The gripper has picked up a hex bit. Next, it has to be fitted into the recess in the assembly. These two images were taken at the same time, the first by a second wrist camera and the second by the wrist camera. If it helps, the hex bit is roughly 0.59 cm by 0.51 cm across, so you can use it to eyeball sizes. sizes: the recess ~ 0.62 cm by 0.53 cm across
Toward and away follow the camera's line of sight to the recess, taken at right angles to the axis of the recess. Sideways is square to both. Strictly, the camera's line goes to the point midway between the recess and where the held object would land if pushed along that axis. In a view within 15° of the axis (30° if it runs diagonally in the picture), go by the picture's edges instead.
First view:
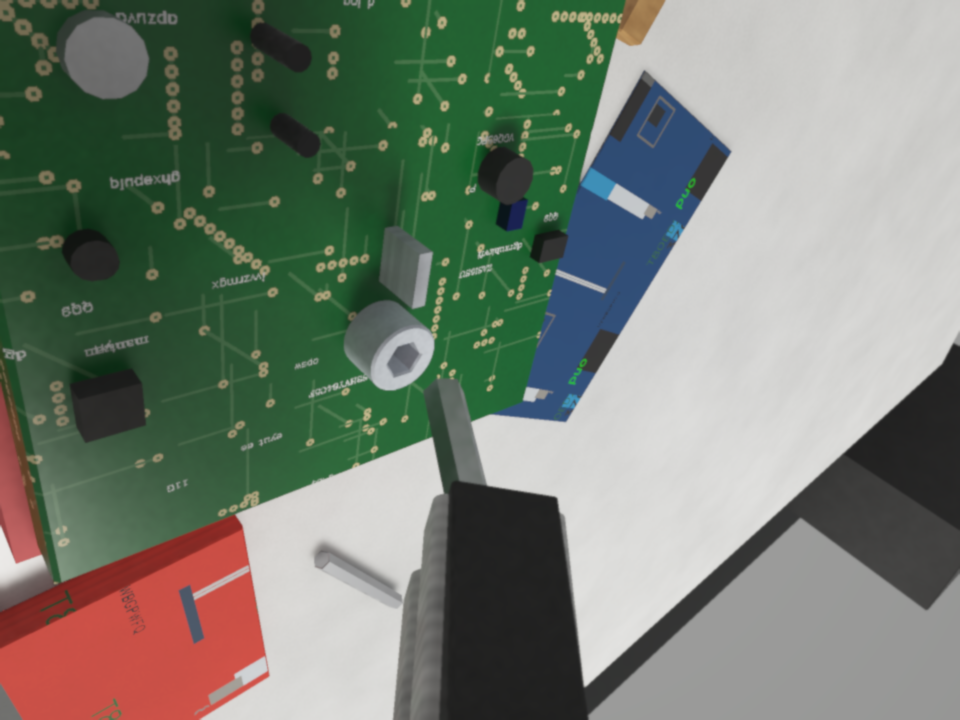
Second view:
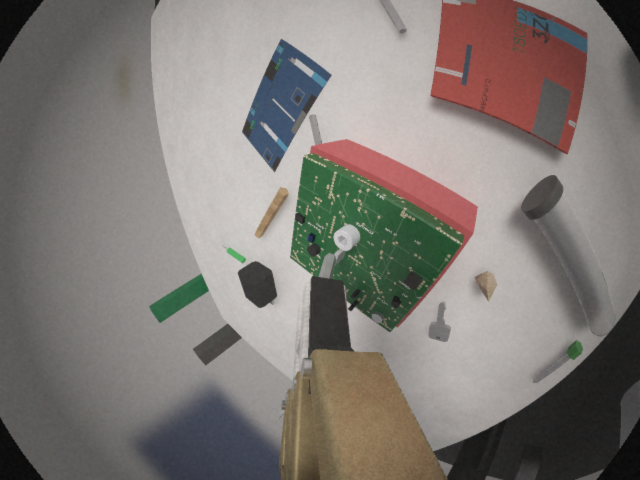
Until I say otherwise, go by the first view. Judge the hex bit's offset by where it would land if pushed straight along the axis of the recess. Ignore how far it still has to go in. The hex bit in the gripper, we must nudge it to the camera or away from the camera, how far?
Away from the camera, 3.2 mm.
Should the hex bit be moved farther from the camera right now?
Yes
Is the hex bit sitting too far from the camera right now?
No
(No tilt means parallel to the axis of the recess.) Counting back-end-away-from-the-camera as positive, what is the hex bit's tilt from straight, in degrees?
-14 degrees
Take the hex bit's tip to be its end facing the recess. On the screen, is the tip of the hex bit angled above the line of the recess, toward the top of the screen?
Yes
